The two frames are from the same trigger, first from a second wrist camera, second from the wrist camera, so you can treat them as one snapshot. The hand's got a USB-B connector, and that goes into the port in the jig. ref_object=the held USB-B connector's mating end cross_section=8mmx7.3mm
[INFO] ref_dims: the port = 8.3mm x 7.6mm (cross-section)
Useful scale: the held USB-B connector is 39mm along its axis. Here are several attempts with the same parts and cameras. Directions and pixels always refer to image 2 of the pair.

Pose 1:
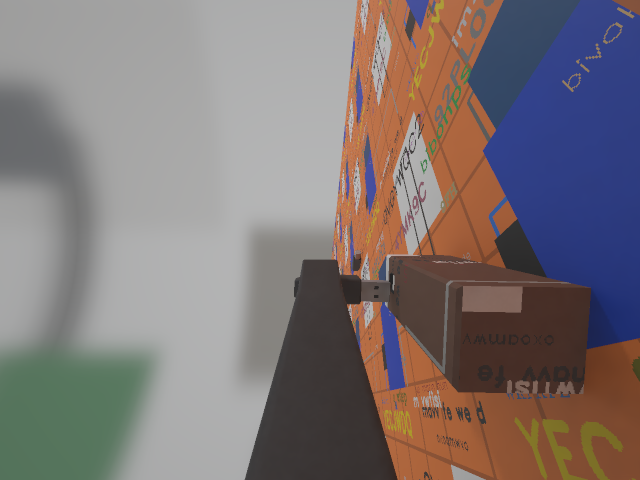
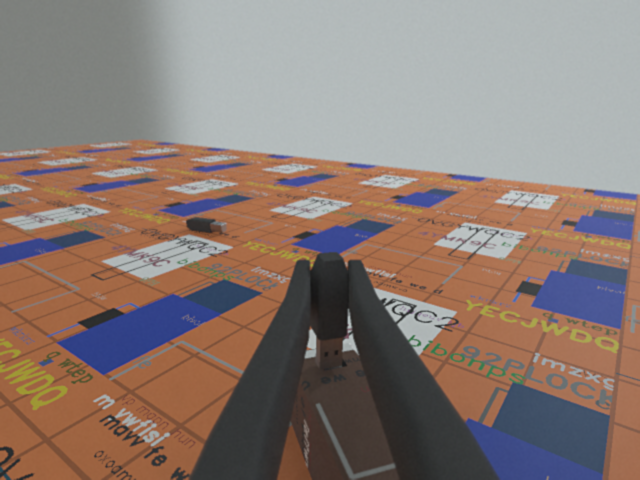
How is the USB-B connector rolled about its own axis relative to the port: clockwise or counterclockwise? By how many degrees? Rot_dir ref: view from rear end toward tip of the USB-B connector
0°

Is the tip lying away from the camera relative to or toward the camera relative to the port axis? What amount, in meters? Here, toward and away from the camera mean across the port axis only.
Toward, 0.0030 m

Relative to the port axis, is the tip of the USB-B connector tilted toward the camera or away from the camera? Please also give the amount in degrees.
0°
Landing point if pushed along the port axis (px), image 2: (327, 367)

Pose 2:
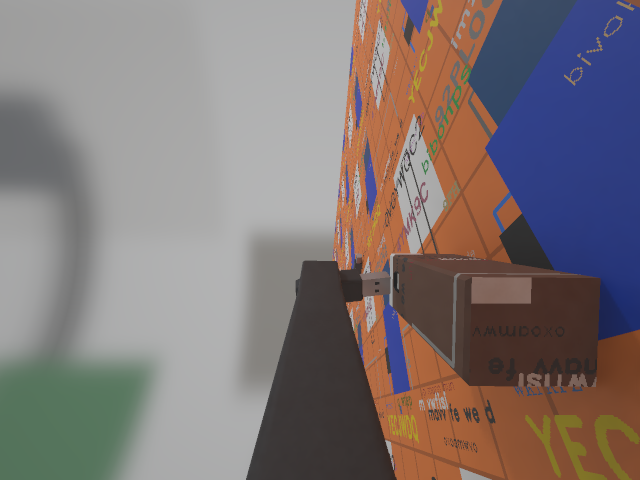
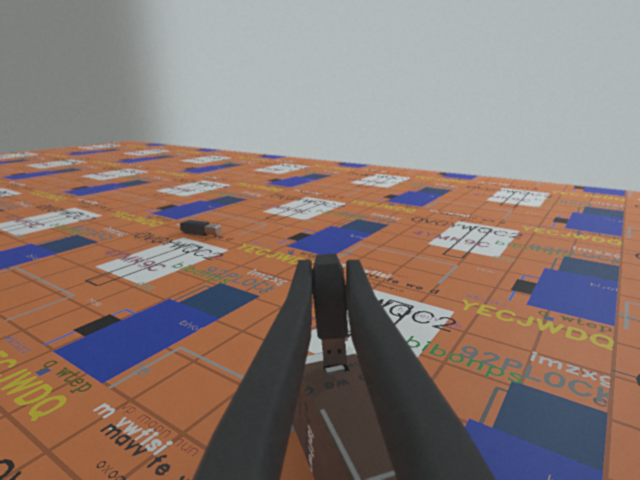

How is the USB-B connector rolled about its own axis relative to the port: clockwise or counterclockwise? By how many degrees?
Clockwise, 19°

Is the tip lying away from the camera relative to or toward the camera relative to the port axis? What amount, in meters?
0.0000 m

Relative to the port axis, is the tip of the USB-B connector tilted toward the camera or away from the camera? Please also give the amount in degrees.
Away, 5°
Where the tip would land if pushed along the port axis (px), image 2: (335, 366)

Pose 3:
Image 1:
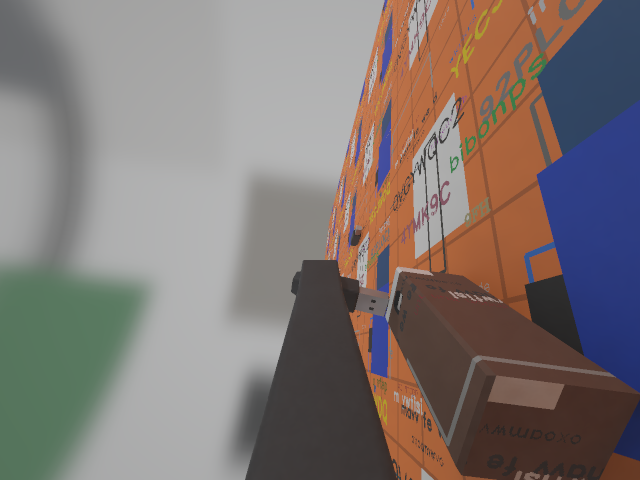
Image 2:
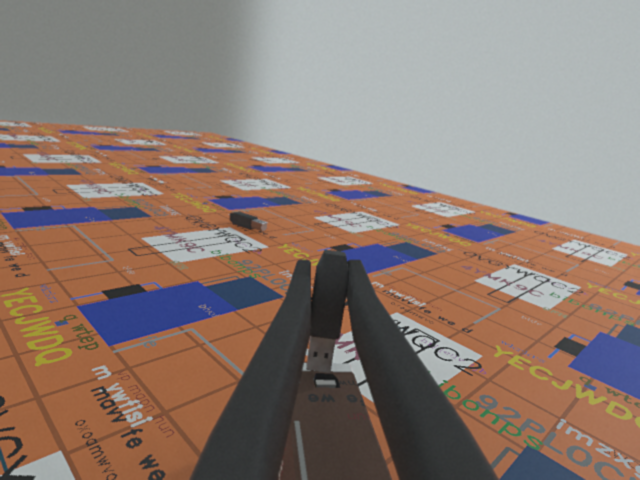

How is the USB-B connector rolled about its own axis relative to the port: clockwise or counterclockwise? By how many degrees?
Clockwise, 8°

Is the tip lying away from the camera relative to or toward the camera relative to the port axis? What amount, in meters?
Away, 0.0020 m

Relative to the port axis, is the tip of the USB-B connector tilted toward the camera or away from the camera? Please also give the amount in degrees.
Toward, 9°
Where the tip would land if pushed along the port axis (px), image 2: (316, 375)

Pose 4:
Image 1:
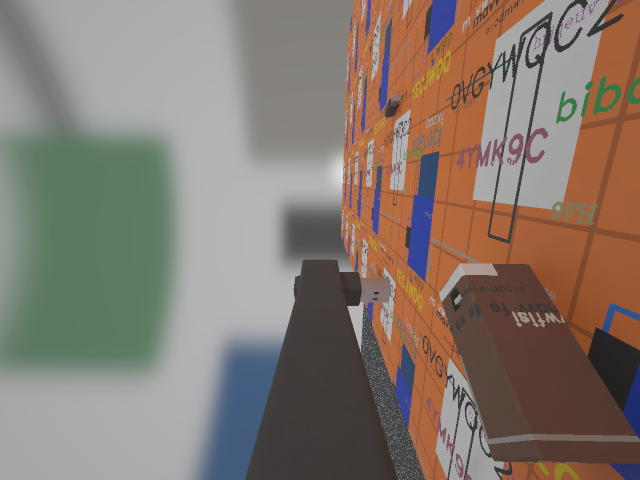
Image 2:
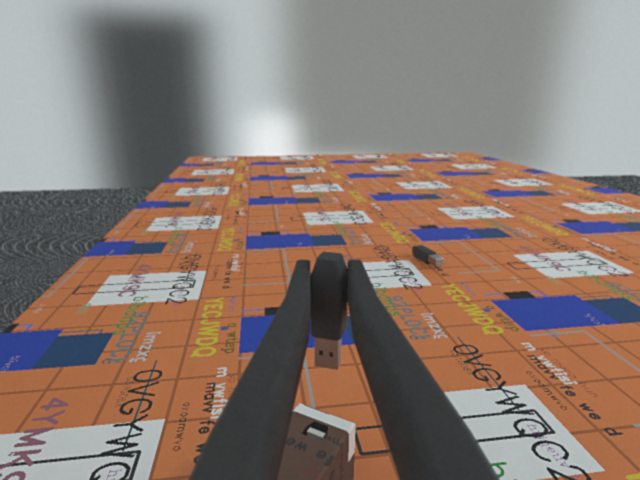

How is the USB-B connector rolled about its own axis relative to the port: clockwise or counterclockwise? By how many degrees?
Counterclockwise, 11°

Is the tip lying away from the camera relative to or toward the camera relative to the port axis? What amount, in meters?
Toward, 0.0002 m

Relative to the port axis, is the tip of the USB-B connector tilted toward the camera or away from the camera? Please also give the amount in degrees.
Toward, 1°
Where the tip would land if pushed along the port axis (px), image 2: (328, 431)
